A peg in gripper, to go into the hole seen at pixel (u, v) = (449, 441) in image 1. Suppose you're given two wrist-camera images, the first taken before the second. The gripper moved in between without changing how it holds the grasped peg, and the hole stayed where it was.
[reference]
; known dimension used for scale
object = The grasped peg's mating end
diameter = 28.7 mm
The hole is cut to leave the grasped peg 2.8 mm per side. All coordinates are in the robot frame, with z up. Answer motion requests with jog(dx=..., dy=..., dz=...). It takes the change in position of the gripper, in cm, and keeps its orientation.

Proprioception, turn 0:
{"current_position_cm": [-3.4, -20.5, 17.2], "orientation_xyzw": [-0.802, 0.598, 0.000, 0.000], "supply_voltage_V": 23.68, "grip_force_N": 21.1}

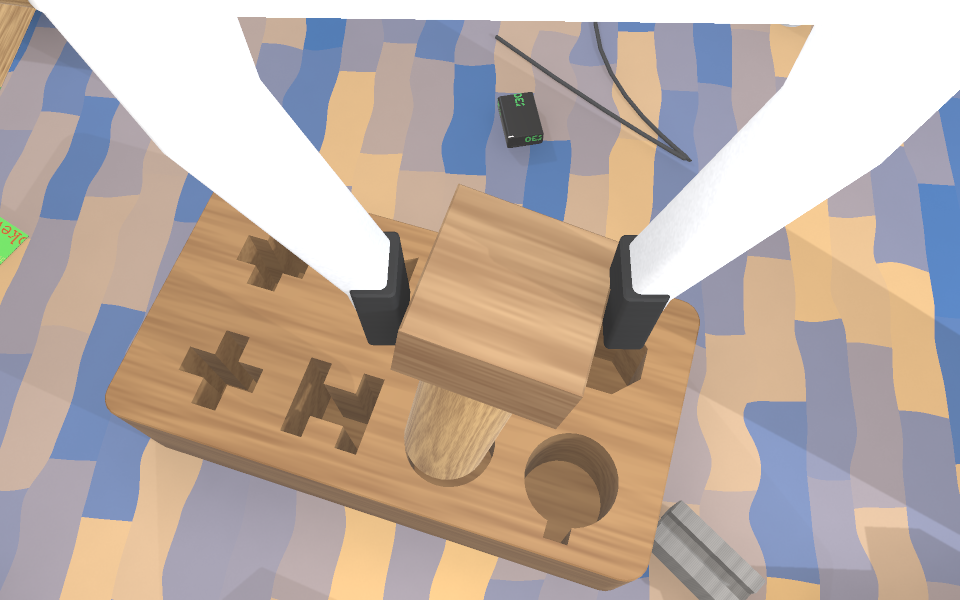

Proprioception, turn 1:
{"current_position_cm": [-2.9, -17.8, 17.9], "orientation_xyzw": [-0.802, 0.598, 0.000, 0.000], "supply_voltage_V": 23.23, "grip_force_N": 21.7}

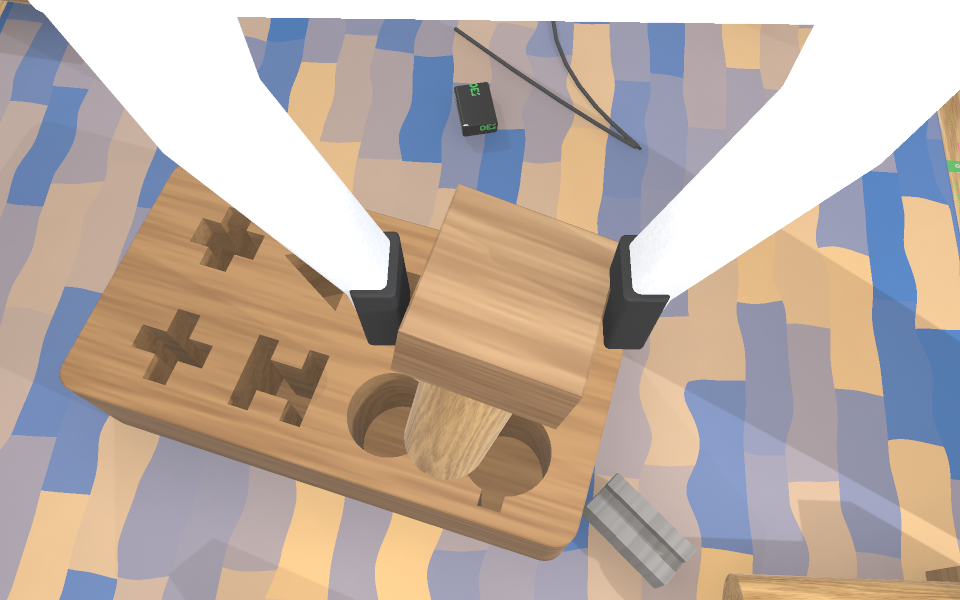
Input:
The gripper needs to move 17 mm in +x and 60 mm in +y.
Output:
jog(dx=1.7, dy=6.0, dz=0.0)

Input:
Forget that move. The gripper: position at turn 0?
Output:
[-3.4, -20.5, 17.2]
